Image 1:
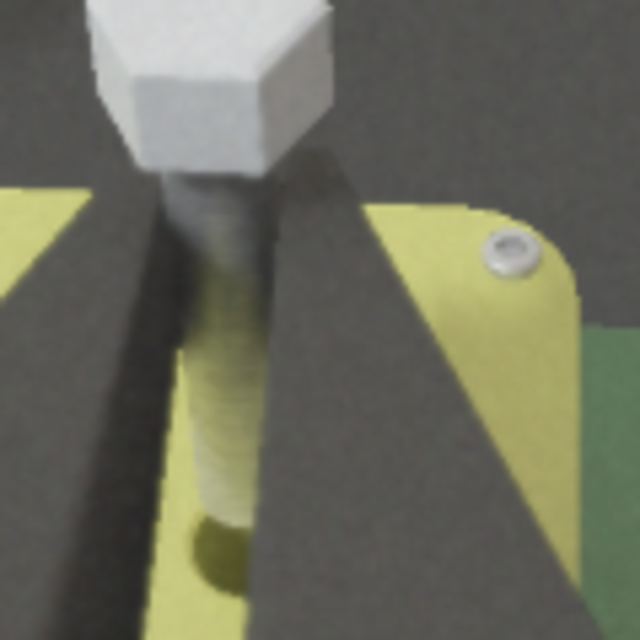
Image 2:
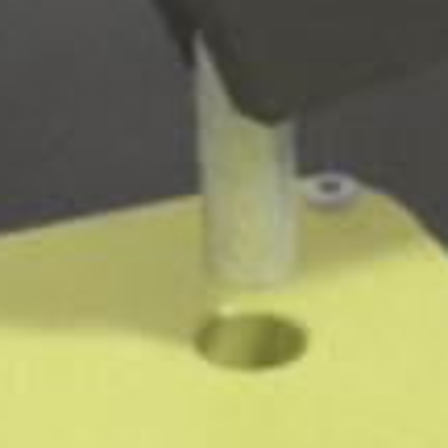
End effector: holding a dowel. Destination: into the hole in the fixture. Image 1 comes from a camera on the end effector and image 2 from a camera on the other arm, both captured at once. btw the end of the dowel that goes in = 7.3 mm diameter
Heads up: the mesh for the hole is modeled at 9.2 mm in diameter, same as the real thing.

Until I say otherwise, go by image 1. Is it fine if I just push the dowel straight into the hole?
Yes. It's lined up and straight, so guide it straight in.
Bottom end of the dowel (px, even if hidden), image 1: [249, 489]
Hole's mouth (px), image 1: [255, 540]
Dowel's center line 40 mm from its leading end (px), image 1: [214, 85]
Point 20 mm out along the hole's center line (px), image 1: [238, 371]
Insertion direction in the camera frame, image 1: [0.02, 0.72, 0.69]
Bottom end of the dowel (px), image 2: [249, 269]
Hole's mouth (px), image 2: [249, 336]
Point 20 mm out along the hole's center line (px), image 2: [247, 119]
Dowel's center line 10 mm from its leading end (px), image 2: [246, 159]
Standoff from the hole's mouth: 6 mm
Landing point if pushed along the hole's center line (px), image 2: [250, 337]
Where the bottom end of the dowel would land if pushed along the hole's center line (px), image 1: [254, 540]

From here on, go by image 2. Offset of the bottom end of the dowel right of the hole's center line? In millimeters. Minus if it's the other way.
0
